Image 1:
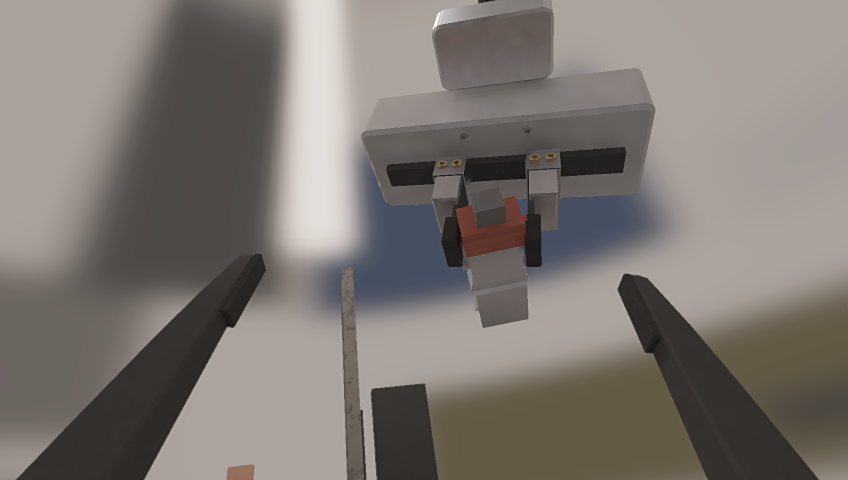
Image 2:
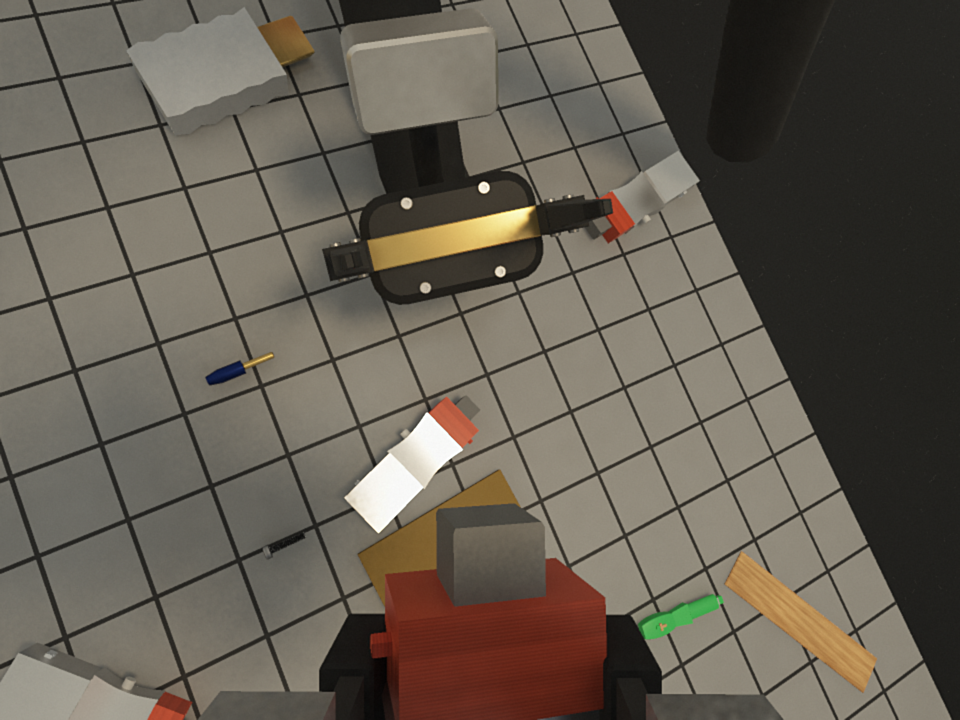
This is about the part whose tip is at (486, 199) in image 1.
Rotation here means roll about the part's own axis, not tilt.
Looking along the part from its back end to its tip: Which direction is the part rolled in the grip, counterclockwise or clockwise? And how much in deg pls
clockwise, 15.3°
